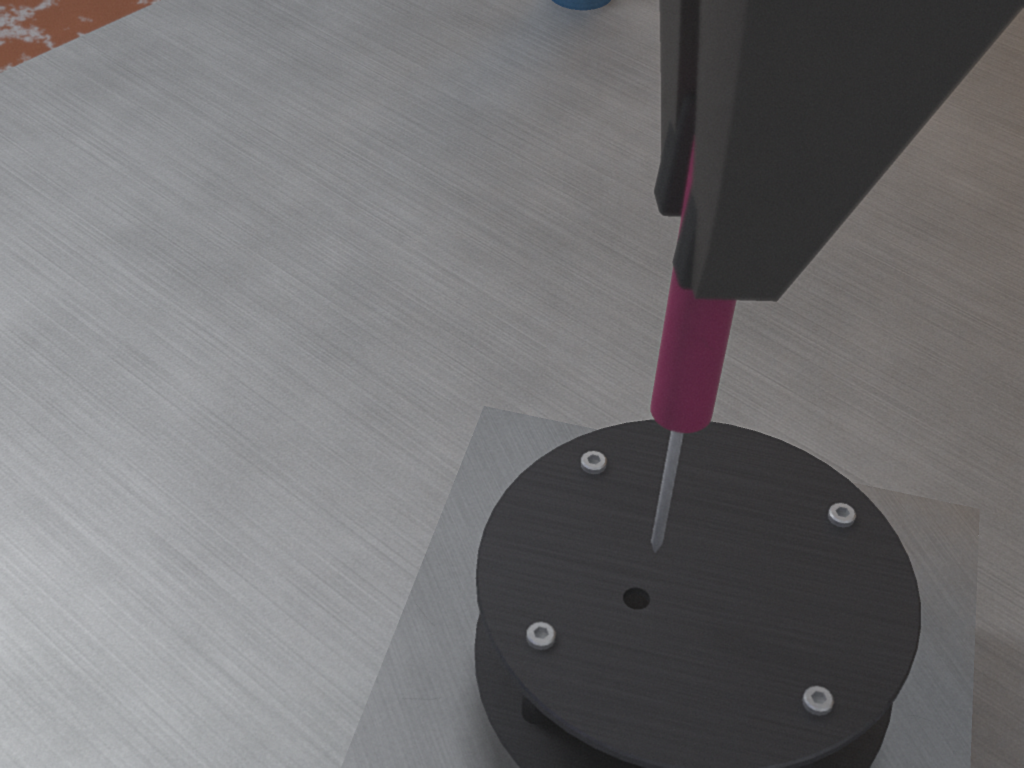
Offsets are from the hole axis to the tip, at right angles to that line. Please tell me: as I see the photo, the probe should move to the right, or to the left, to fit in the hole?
To the left
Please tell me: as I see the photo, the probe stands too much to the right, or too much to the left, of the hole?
Too much to the right
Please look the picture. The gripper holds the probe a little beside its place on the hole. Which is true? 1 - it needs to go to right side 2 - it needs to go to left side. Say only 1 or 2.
2
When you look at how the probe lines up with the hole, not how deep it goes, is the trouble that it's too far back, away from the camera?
Yes
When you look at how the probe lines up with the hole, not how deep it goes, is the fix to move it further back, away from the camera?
No
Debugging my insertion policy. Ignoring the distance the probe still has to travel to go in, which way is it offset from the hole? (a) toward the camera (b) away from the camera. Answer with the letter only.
b
